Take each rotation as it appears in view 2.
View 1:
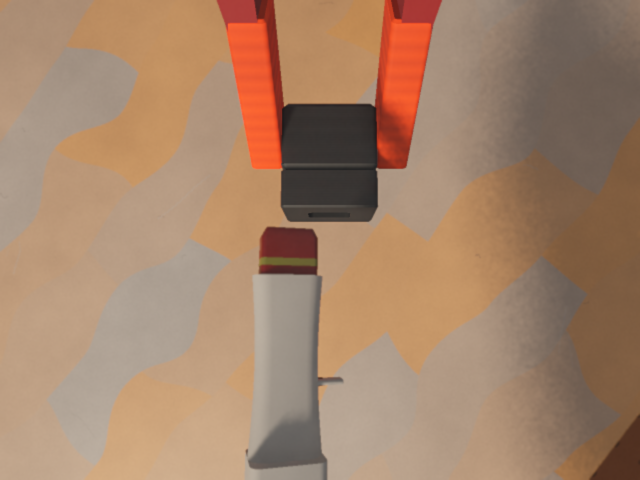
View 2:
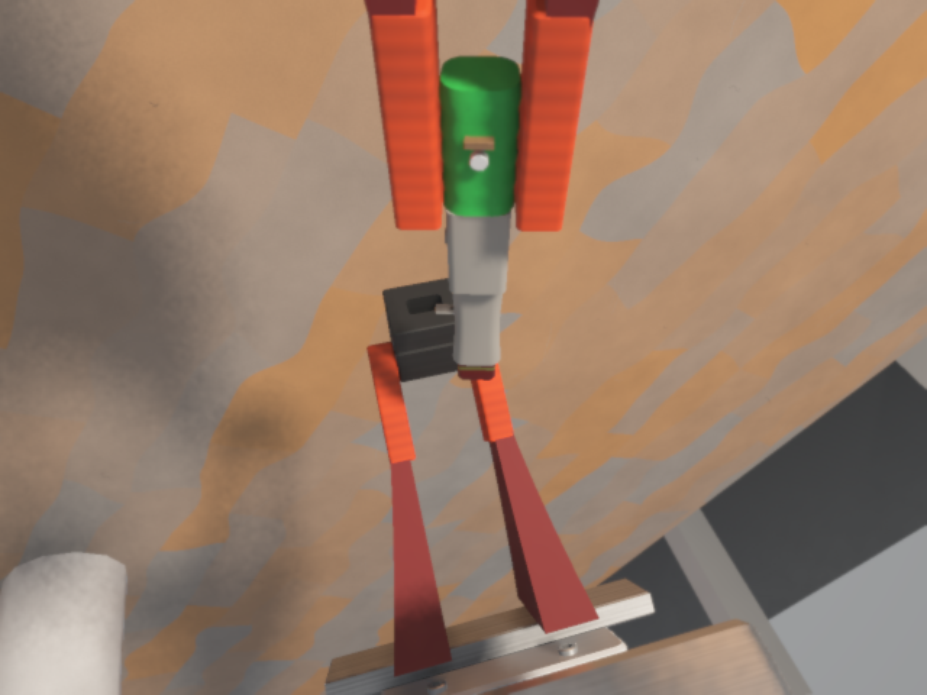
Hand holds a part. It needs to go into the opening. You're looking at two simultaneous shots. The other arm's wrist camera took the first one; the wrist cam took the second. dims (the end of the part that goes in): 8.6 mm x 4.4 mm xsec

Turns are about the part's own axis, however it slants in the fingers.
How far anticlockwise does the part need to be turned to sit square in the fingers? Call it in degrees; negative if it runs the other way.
+1

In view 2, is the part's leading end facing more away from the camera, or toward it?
away
